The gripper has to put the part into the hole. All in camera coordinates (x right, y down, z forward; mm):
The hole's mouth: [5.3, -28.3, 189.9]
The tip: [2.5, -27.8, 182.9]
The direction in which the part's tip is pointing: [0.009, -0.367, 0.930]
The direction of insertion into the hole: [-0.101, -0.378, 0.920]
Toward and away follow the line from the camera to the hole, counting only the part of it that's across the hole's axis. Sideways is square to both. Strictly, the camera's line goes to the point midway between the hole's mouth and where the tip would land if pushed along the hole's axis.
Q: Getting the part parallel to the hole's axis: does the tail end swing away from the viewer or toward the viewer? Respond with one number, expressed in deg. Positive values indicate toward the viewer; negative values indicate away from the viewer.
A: -4
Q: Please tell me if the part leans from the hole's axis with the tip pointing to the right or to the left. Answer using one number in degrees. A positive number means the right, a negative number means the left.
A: +5
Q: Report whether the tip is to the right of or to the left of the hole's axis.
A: left
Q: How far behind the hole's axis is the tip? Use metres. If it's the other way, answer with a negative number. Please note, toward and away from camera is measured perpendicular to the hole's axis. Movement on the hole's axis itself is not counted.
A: -0.004
